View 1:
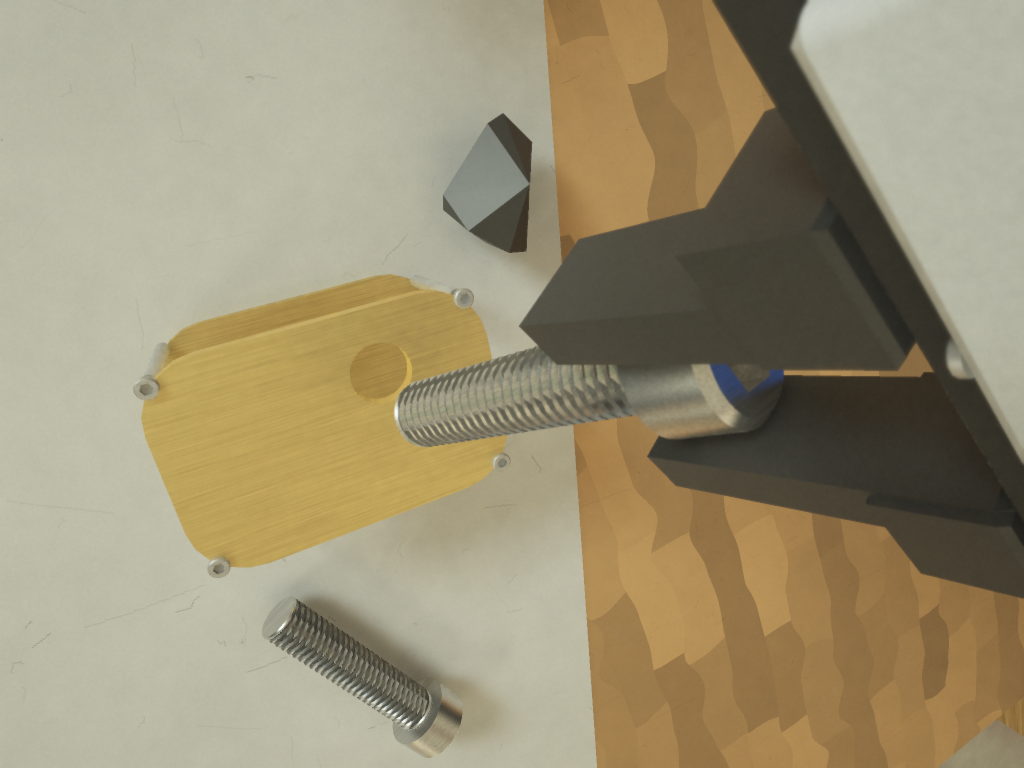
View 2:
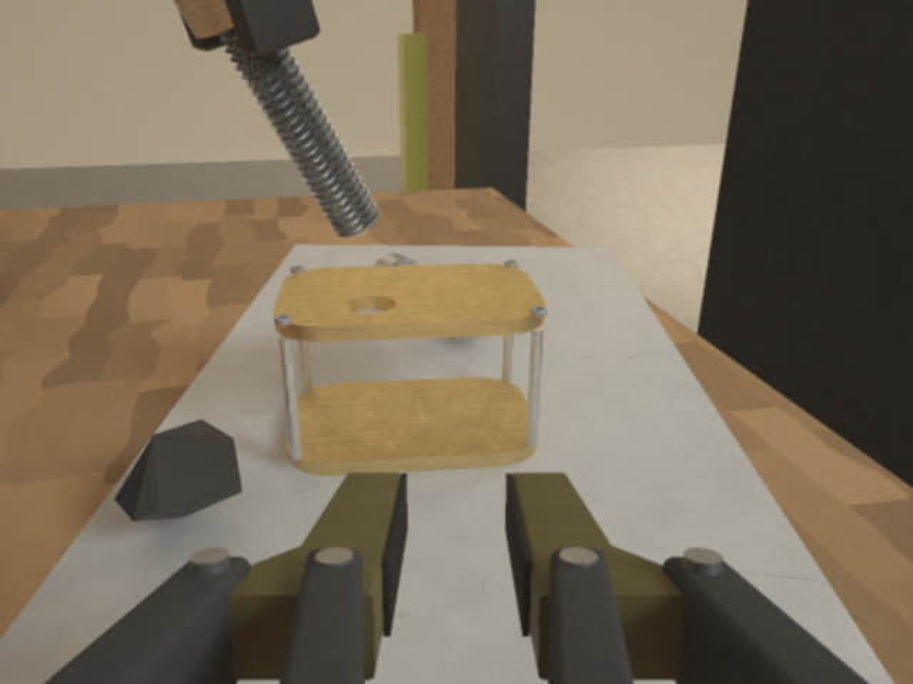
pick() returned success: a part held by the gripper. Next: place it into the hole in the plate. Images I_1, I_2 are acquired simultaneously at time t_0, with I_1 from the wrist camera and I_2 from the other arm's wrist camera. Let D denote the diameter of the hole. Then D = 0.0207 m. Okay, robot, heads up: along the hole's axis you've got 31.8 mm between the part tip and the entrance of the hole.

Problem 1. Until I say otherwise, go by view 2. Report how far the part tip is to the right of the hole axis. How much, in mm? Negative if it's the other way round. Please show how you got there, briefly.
Tip at (358, 223), hole at (370, 304)
Gap along the axis ≈ 31.8 mm
Pushed straight in, it lands at (362, 298)
Its miss has a component of 7.7 px to the left
Scale that way ≈ 2.45 px/mm
Offset = 7.7 / 2.45 = 3.1 mm
So: -3.1
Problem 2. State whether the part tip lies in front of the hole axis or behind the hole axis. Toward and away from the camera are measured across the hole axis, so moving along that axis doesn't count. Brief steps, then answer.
View 2: tip at (358, 223), hole at (370, 304)
View 1: tip at (421, 414), hole at (381, 373)
Let g be the gap along the axis, d the offset away from view 2's camera, and s the offset to the right in view 2
s ≈ -3.2 mm
In view 2 it looks 32.1 mm out along the axis: 0.94 g + 0.35 d = 32.1
In view 1 it looks 16.6 mm out along the axis: 0.3 g + 0.85 d - 0.43 s = 16.6
Solving: g = 31.6 mm, d = 6.7 mm
So: Behind
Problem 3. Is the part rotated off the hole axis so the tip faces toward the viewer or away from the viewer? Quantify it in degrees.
16° away
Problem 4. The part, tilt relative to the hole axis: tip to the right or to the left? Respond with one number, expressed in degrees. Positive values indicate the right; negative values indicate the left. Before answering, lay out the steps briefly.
Tip at (358, 223)
50 mm back along its center line: (295, 113)
If it were straight, that would be at (352, 91)
The difference has a component of 57.5 px to the left
At about 2.79 px/mm, that's 57.5 / 2.79 = 20.6 mm
Its rear end leans asin(20.6 / 50) = 24° that way, so its tip points to the right
So: 24
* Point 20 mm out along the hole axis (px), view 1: (395, 387)
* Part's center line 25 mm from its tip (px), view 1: (473, 402)
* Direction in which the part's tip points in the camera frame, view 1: [-0.66, 0.16, 0.74]
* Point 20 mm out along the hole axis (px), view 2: (368, 257)
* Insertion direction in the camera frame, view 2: [-0.01, 0.92, 0.40]
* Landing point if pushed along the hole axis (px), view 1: (396, 388)
